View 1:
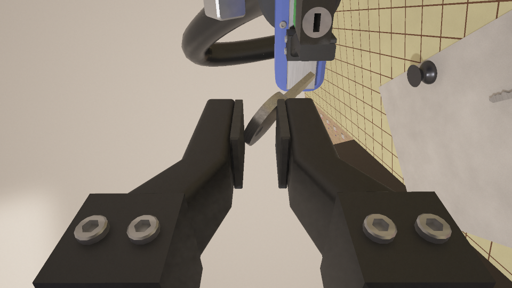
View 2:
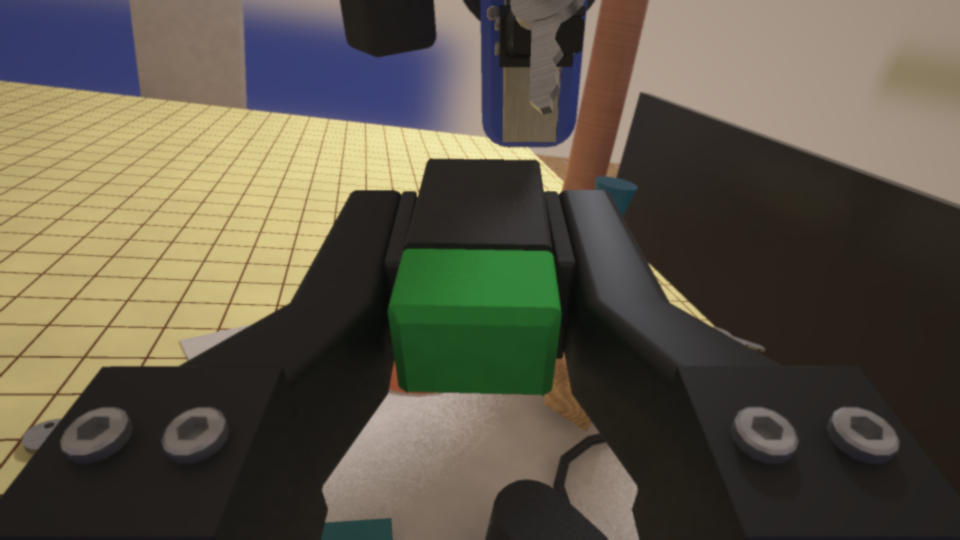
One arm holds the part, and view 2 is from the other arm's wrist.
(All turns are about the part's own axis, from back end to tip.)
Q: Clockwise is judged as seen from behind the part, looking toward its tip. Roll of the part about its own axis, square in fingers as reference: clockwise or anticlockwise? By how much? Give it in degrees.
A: 24° clockwise
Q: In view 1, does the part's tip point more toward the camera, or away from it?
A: Away
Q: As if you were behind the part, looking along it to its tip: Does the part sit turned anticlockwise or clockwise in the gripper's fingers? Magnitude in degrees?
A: 24° clockwise
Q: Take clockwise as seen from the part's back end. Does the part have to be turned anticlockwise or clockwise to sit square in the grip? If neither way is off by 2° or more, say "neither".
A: Anticlockwise
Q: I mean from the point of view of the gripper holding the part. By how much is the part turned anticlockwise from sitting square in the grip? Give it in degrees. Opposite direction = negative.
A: -24
